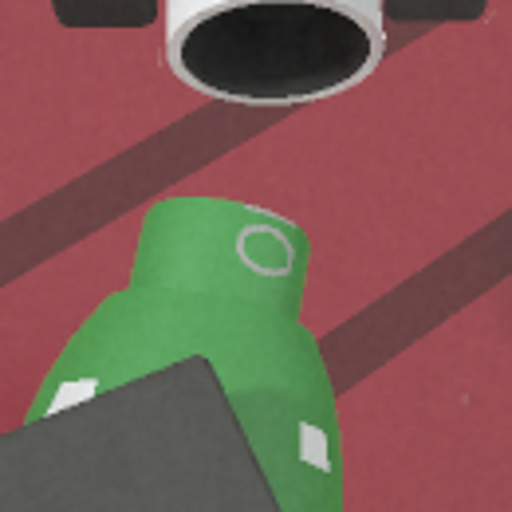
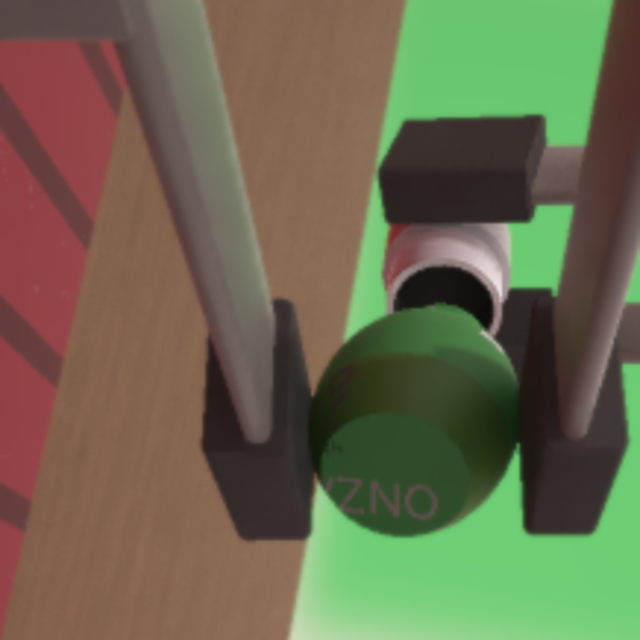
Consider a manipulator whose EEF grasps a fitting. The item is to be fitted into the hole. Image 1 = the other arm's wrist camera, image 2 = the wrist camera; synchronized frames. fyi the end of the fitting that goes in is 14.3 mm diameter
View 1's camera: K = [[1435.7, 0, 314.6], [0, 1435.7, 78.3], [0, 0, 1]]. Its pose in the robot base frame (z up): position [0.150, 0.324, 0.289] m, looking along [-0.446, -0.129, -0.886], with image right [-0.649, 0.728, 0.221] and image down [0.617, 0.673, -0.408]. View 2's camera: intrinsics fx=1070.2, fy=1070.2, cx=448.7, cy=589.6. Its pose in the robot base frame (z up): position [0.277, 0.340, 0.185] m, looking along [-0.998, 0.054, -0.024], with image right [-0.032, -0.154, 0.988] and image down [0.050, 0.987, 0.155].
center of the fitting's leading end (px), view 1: (228, 227)
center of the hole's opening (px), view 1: (275, 52)
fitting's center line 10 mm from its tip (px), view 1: (206, 341)
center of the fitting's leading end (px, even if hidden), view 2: (443, 347)
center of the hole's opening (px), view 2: (443, 311)
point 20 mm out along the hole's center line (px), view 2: (438, 380)
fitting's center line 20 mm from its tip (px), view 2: (423, 401)
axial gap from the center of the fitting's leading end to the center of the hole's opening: 17.8 mm
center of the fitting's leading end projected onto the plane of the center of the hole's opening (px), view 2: (448, 286)
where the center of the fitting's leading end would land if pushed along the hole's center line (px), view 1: (225, 47)
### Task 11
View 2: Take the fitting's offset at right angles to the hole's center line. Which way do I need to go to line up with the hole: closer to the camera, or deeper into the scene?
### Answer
Deeper into the scene.
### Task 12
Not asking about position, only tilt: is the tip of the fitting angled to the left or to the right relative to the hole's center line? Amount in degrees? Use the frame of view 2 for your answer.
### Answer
6.7° right
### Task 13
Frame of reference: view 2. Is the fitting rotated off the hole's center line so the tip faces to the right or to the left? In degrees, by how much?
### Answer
6.7° right
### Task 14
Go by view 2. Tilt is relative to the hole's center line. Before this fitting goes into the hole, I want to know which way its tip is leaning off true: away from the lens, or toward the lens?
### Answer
Away from the lens
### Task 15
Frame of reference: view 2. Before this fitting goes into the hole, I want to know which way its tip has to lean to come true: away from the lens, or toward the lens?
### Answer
Toward the lens
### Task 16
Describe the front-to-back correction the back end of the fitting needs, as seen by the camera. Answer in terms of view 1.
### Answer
Leaning toward the camera
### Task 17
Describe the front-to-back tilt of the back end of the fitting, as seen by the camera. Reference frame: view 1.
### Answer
Leaning away from the camera
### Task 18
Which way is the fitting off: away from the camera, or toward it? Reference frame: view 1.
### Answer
toward
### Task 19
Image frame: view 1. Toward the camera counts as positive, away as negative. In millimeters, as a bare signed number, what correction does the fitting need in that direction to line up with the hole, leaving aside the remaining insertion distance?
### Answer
-1.2
